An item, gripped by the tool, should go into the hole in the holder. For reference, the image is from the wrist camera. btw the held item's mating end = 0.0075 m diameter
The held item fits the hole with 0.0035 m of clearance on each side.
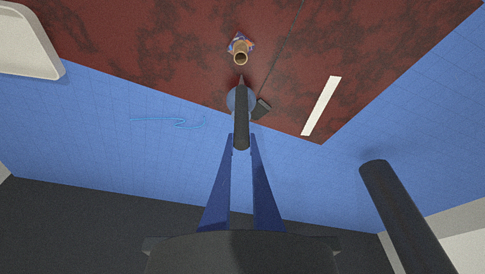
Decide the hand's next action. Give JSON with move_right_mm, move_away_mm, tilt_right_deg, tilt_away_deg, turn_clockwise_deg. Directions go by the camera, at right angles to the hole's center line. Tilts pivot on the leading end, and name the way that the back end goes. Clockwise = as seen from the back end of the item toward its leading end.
{"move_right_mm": -1.2, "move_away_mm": -1.6, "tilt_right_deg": 0, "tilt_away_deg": 0, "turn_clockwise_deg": 0}

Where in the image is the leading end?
(241, 75)

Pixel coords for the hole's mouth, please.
(240, 58)

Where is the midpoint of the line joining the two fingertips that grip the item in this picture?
(241, 134)

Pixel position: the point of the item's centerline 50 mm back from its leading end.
(241, 102)

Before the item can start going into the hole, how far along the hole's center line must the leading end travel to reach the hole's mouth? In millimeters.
Unclear from this far: probably 18 to 44 mm. A closer look would settle it.

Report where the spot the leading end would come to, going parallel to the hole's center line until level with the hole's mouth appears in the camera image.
(241, 59)

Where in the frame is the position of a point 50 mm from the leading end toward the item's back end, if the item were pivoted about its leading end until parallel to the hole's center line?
(241, 103)
